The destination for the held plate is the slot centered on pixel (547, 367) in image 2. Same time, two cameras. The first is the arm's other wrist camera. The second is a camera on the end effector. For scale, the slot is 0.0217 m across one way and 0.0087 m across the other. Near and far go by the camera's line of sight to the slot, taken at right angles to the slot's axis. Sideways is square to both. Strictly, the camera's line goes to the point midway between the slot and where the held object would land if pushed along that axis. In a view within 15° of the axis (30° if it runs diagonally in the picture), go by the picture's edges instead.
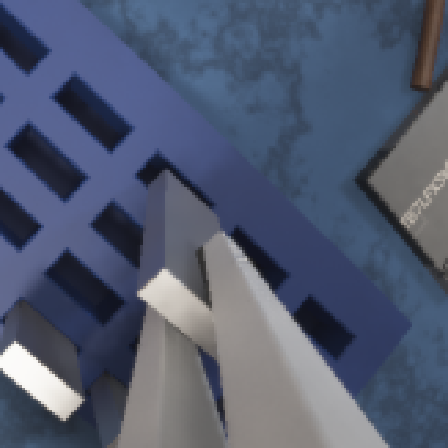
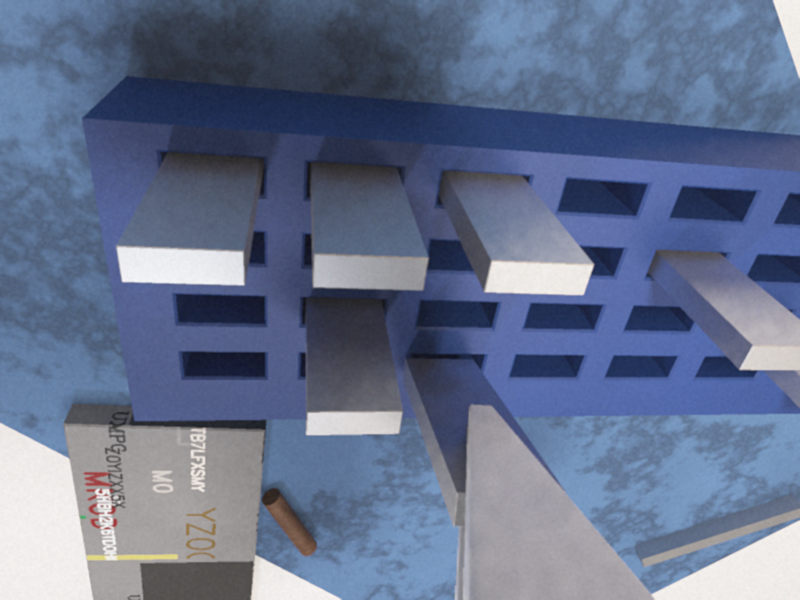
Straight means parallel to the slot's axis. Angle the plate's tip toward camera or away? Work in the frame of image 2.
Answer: toward
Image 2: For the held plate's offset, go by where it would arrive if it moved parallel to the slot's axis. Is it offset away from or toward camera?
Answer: Toward
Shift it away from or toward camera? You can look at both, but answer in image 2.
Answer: Away
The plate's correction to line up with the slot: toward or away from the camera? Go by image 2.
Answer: Away
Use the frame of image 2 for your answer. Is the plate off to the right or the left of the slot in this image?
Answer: The left
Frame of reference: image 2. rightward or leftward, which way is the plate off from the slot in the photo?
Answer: leftward
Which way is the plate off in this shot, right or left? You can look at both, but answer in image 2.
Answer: It's off to the left.
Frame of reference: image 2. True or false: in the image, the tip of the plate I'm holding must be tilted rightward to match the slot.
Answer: True
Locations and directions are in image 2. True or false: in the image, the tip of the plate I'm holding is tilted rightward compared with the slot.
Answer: False
